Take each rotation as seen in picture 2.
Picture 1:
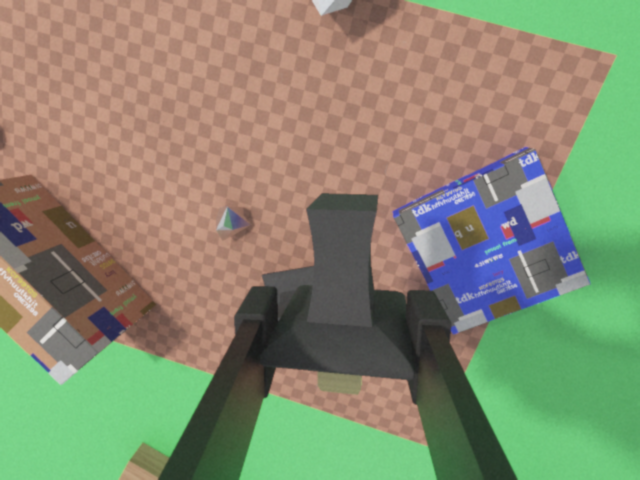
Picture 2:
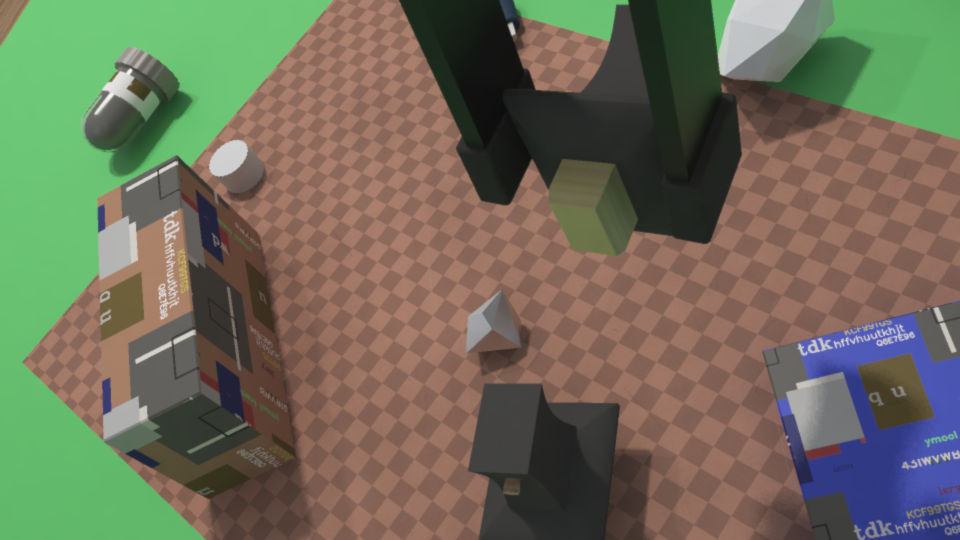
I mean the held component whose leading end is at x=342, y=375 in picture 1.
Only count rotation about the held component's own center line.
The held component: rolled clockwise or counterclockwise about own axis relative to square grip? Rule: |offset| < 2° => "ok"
counterclockwise
